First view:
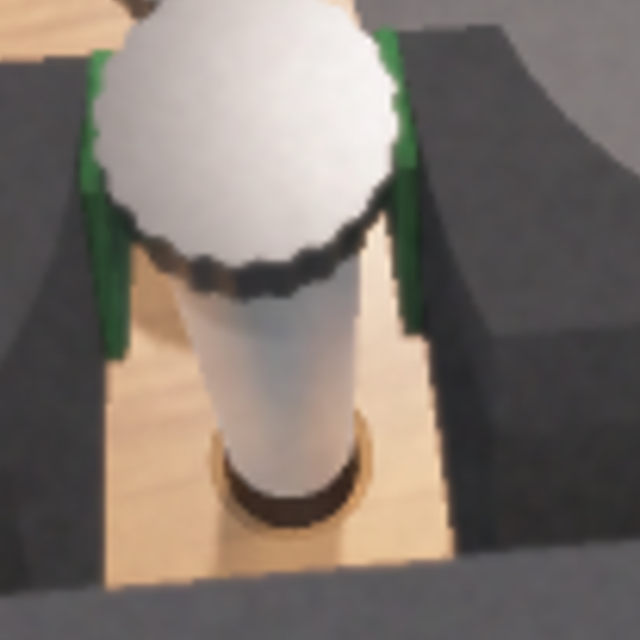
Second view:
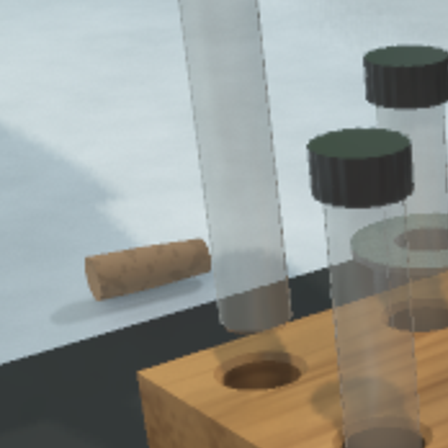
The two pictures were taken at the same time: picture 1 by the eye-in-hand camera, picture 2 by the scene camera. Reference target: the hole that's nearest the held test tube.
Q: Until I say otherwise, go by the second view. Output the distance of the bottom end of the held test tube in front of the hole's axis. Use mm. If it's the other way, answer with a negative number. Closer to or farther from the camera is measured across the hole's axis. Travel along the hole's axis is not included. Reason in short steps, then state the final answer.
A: Tip at [256, 322], hole at [260, 370]
Gap along the axis ≈ 10.3 mm
Pushed straight in, it lands at [262, 371]
Its miss has a component of 1.6 px toward the viewer
Scale that way ≈ 2.19 px/mm
Offset = 1.6 / 2.19 = 0.7 mm
=> 0.7

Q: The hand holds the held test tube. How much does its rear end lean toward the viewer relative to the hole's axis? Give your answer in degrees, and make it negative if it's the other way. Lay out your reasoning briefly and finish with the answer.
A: If it were straight, the held test tube would be seen about 67° from end-on
It's seen about 67° from end-on
Its rear end leans 67 - 67 = 0°
=> 0

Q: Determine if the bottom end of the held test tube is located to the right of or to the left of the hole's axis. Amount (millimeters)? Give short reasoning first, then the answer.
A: Tip at [256, 322], hole at [260, 370]
Gap along the axis ≈ 10.3 mm
Pushed straight in, it lands at [262, 371]
Its miss has a component of 1.4 px to the right
Scale that way ≈ 5.37 px/mm
Offset = 1.4 / 5.37 = 0.3 mm
=> Right, 0.3 mm

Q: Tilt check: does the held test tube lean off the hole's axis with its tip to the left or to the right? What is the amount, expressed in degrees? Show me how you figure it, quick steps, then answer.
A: Tip at [256, 322]
50 mm back along its center line: [224, 56]
If it were straight, that would be at [224, 56]
The difference has a component of 0.0 px to the left
At about 5.95 px/mm, that's 0.0 / 5.95 = 0.0 mm
Its rear end leans asin(0.0 / 50) = 0° that way
=> 0 degrees
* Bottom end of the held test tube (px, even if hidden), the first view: [289, 433]
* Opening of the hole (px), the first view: [291, 458]
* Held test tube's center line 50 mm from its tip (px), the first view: [273, 319]
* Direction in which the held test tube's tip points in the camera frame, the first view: [-0.02, 0.31, 0.95]
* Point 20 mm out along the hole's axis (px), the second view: [249, 272]
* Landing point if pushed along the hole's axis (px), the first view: [291, 450]
